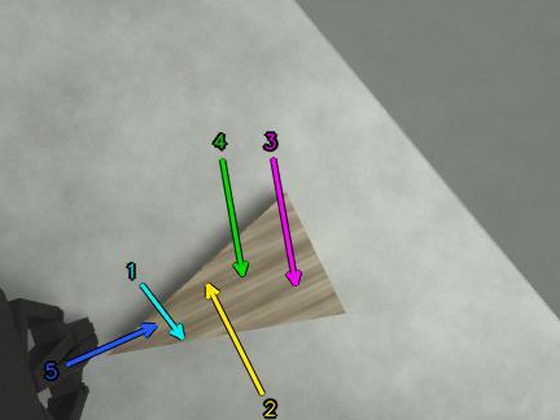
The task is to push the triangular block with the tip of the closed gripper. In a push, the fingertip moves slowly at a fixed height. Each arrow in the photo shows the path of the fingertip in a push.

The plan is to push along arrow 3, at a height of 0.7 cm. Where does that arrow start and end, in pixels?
From (273, 159) to (295, 283)

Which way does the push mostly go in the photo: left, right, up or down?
down

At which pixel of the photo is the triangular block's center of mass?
(247, 282)

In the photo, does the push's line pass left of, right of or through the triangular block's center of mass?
Right of it

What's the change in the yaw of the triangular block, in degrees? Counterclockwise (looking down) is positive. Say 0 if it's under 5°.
-45
